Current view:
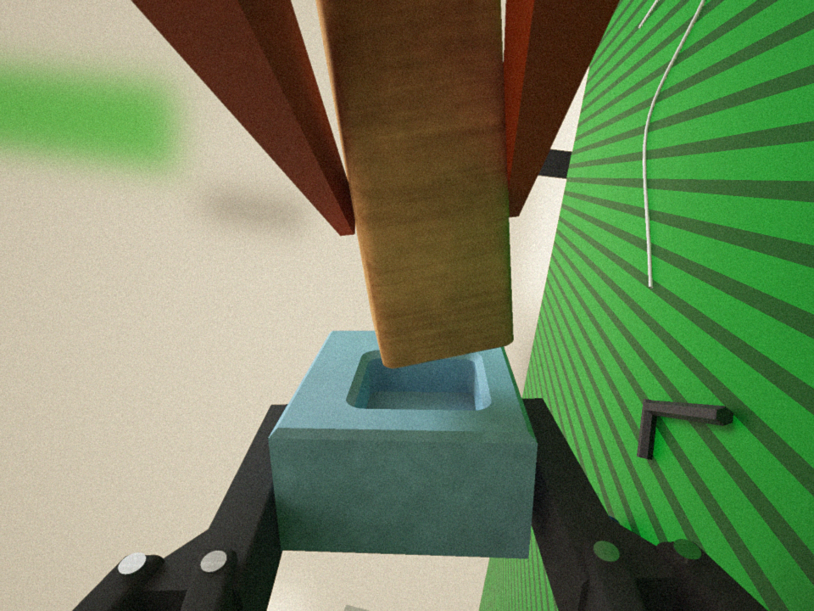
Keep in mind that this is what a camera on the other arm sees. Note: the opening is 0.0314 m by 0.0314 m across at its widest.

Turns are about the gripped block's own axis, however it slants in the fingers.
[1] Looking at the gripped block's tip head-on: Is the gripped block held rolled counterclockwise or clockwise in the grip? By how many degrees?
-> 13 degrees clockwise
